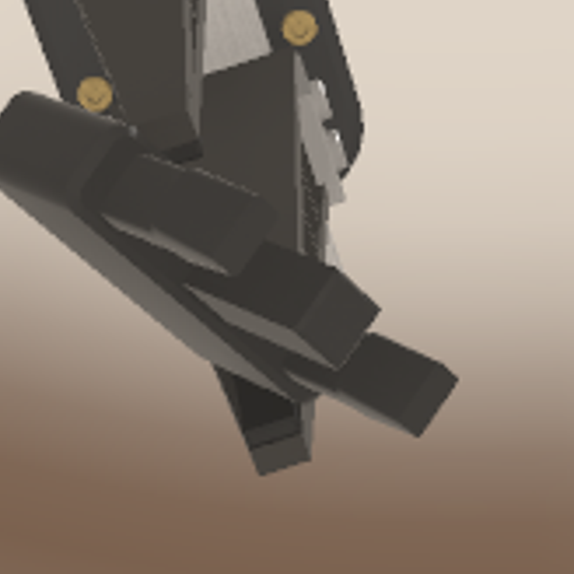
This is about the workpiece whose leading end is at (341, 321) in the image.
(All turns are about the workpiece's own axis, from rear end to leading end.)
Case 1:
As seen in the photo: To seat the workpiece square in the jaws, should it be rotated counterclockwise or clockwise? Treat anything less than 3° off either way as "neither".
Clockwise

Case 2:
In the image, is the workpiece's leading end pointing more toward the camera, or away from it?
Toward
